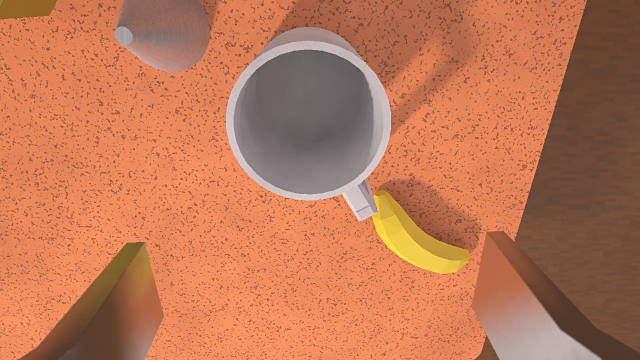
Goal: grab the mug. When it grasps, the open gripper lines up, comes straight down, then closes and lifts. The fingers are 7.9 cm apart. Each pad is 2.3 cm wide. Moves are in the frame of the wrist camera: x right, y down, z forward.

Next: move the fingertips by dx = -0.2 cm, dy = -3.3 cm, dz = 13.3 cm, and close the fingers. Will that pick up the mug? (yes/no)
yes

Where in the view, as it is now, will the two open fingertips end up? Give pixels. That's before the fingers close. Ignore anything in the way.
(248, 165) and (382, 161)
